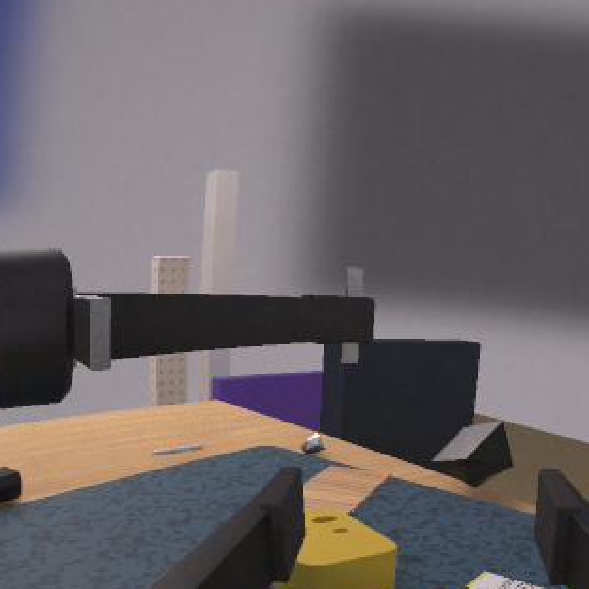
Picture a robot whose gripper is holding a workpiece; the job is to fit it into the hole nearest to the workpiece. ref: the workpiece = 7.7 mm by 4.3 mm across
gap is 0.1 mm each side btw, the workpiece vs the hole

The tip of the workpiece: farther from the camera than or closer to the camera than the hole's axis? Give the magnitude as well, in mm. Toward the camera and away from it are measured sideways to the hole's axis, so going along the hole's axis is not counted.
Hard to tell from this view: probably between 8.0 mm closer and 3.0 mm farther. I'd look again from closer, or from another side.

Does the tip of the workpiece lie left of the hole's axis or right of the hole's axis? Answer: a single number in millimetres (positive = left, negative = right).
0.0

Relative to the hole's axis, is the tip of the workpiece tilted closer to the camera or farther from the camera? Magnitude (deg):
0°

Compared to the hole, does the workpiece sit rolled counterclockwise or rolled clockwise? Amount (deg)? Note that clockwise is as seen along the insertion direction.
Can't tell exactly from this view: probably between 11° clockwise and 39° counterclockwise. A closer look or another angle would help.

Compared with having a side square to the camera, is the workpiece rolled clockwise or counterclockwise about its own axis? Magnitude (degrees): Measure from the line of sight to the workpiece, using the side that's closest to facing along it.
Can't tell exactly from this view: somewhere between 3° counterclockwise and 53° counterclockwise. A closer look or another angle would help.

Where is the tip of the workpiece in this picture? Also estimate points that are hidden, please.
(349,363)

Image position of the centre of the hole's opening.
(341,530)

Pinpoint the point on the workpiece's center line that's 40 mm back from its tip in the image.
(355,272)

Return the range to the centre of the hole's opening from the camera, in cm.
31.6 cm

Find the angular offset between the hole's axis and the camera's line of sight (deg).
69°

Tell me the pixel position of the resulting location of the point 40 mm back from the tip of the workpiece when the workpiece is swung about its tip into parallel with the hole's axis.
(355,272)

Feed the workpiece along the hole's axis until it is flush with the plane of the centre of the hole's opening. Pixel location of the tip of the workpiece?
(341,530)

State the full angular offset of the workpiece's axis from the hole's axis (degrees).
0°
